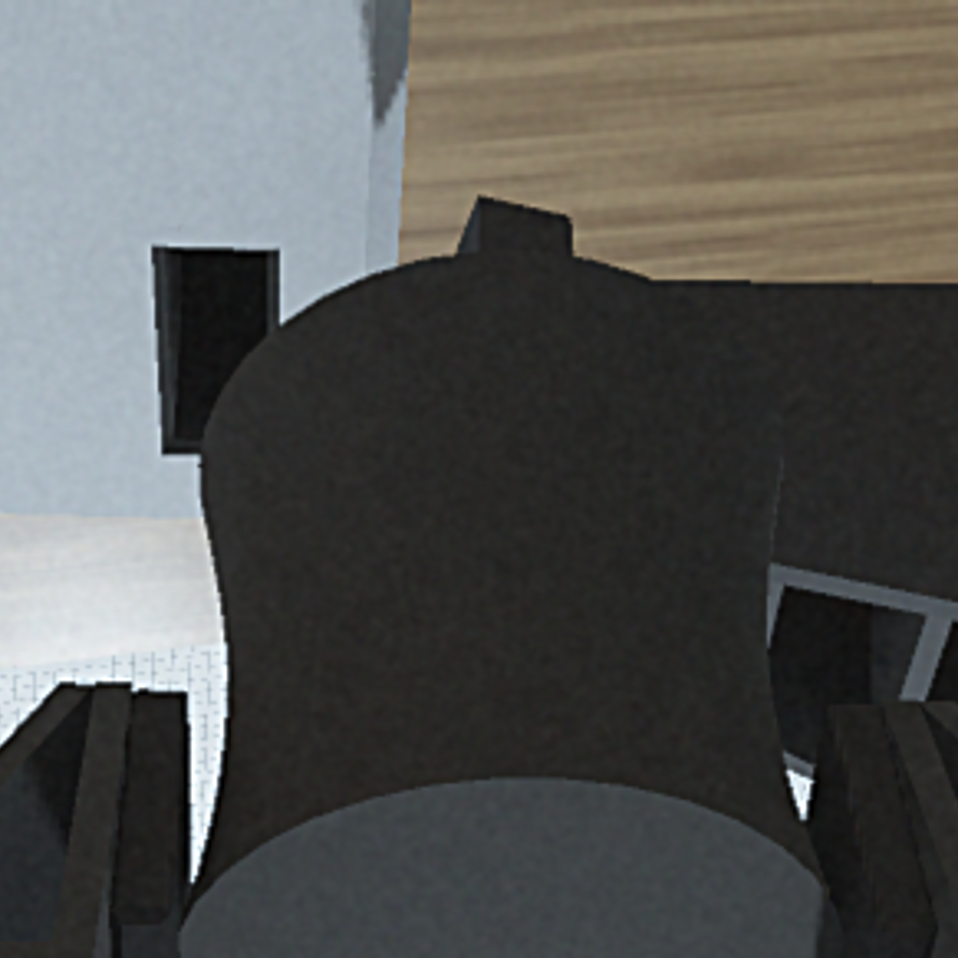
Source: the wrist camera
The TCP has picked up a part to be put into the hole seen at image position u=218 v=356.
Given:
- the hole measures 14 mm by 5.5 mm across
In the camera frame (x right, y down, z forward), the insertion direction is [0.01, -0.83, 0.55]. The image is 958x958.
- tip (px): (482, 300)
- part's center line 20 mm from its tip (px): (492, 596)
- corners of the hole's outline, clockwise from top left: (163, 255), (268, 257), (268, 450), (172, 447)
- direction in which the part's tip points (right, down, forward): [0.01, -0.83, 0.55]
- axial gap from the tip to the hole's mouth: 4 mm
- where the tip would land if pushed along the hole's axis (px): (480, 241)
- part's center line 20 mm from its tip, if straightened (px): (492, 596)
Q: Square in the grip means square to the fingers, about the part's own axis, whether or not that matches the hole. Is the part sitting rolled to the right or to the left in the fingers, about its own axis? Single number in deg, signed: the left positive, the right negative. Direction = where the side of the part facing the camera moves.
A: -14
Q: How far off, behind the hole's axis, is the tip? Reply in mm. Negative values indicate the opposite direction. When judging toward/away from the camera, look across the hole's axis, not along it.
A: -8
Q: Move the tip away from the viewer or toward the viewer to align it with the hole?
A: away
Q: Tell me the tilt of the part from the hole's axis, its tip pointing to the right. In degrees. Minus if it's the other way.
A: 0
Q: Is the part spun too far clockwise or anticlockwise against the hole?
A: clockwise
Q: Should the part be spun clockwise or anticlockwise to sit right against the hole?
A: anticlockwise
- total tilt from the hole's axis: 0 degrees
